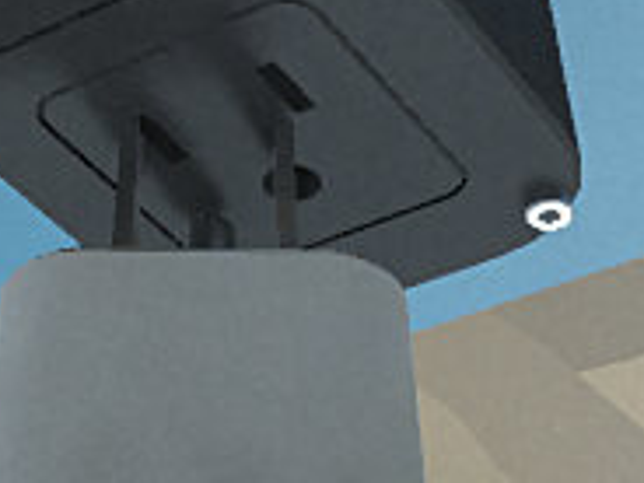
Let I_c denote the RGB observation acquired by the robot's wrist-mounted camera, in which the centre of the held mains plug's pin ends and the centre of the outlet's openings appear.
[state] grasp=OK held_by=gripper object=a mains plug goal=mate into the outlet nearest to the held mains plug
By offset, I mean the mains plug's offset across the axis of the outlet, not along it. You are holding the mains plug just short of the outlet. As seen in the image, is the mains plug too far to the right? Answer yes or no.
No

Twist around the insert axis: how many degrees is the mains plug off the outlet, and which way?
33.3°, clockwise

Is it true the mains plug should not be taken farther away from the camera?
Yes

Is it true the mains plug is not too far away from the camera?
No

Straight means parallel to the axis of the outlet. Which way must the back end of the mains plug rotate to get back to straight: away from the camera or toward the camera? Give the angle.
Away from the camera, 3.4°

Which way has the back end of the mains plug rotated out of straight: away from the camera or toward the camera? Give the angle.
Toward the camera, 3.4°
